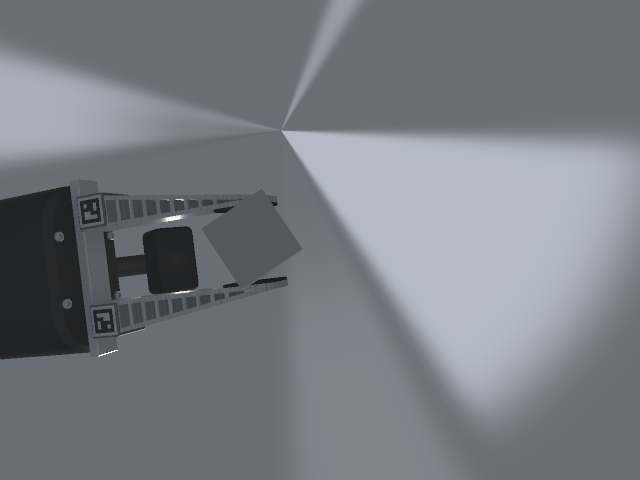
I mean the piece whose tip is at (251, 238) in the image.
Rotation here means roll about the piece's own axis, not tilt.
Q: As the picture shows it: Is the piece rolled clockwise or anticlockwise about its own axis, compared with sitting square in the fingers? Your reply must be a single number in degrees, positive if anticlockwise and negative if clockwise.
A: 26

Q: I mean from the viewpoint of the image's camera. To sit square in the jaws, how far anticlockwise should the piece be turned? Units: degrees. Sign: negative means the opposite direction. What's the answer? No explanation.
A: -26

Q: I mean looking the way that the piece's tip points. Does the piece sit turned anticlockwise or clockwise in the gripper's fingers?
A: Clockwise

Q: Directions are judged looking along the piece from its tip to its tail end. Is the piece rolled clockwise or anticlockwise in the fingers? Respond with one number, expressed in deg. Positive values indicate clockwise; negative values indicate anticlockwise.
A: -26
